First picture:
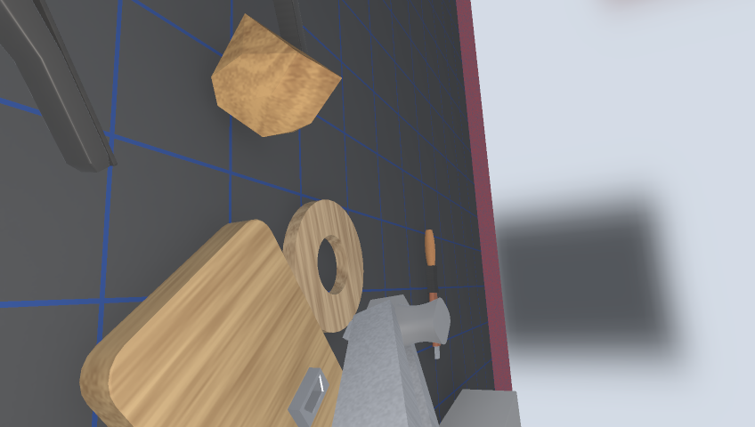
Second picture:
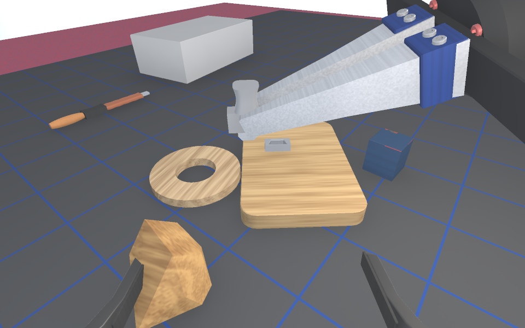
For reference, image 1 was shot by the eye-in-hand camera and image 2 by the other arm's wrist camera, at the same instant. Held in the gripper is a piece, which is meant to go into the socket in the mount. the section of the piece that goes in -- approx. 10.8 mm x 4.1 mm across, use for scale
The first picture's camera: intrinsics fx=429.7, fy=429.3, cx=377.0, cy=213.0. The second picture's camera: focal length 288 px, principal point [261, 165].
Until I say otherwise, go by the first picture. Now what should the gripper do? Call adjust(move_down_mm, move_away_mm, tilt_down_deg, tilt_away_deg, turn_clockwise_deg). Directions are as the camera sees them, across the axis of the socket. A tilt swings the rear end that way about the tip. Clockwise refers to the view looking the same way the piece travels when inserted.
adjust(19.5, -3.9, 5, 6, 2)
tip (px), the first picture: [347, 332]
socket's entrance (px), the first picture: [315, 396]
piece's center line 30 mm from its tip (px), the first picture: [431, 321]
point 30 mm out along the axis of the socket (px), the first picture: [405, 401]
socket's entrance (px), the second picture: [277, 141]
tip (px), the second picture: [248, 139]
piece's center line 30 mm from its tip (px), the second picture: [245, 91]
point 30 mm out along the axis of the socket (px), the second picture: [278, 94]
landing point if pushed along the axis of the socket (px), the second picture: [248, 151]
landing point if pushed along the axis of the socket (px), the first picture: [325, 332]

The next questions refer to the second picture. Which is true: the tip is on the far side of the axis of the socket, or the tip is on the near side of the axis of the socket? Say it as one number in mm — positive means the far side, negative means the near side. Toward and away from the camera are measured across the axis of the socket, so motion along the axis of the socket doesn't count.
-10.1

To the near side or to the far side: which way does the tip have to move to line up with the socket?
far side
